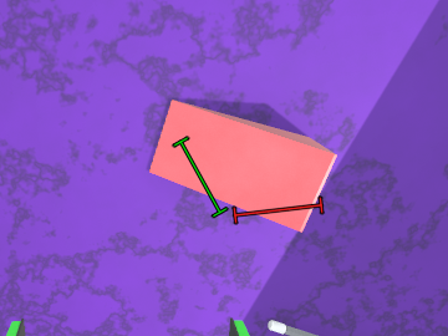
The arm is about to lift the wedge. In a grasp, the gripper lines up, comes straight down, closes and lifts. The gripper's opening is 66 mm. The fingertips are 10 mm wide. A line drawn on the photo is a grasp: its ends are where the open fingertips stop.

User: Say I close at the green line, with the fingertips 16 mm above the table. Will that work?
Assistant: No.
